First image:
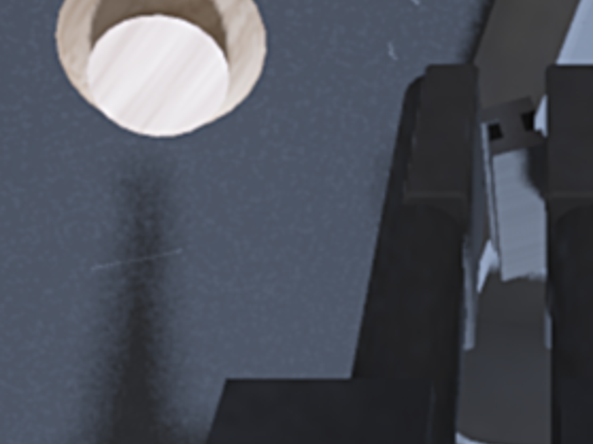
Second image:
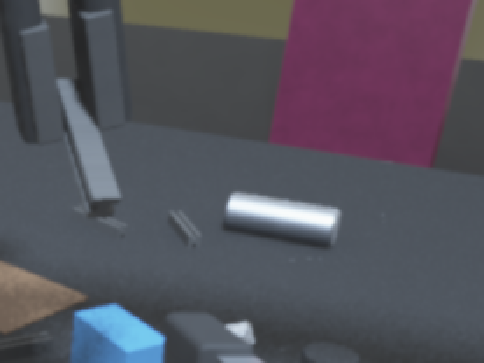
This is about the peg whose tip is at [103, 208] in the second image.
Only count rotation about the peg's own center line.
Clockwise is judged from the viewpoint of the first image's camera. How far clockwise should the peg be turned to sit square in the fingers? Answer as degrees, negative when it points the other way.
17
